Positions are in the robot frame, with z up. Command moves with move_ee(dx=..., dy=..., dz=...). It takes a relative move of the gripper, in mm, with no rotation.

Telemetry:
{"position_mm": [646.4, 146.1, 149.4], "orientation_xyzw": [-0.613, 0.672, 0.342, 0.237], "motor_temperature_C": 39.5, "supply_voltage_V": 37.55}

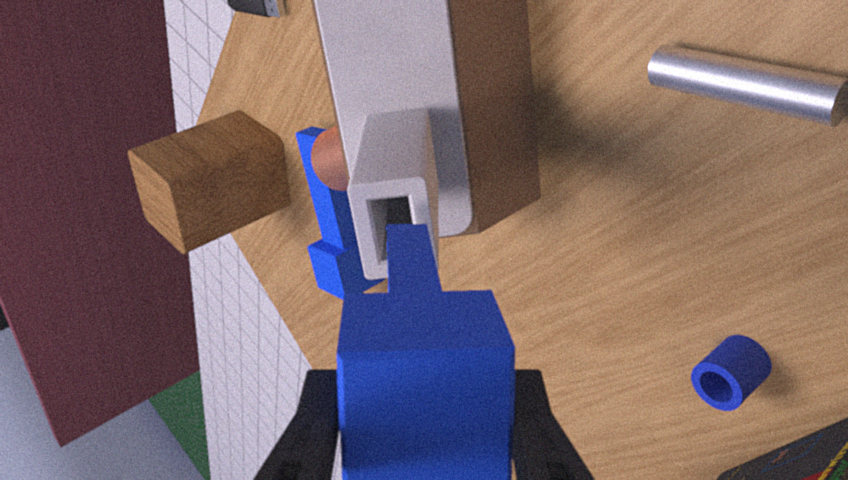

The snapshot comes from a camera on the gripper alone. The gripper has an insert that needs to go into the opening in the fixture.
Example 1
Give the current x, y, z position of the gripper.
[646.4, 146.1, 149.4]
